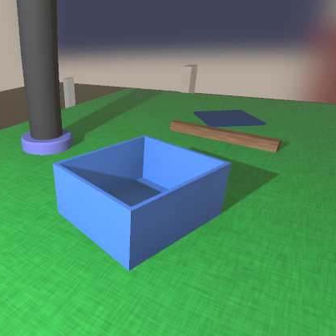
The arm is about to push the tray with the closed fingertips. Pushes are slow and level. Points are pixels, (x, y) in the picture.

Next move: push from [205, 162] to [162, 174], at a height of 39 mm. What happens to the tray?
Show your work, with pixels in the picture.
In the picture, it goes mostly left.
The center of mass is at [138, 195]. Projected to the push's height, it's at [138, 181].
The push's line passes through the center of mass.
Pushing left, through the center of mass, slides it with almost no turn.
Answer: It slides along with almost no turn.
